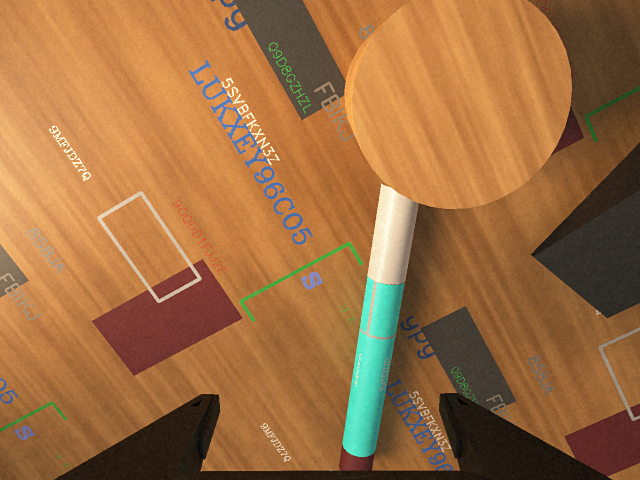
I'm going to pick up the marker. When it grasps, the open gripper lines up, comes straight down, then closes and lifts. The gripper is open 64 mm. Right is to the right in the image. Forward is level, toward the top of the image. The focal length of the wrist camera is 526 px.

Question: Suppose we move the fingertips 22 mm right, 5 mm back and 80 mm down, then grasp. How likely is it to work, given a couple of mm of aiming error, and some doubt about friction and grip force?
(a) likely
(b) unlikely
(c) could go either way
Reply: a
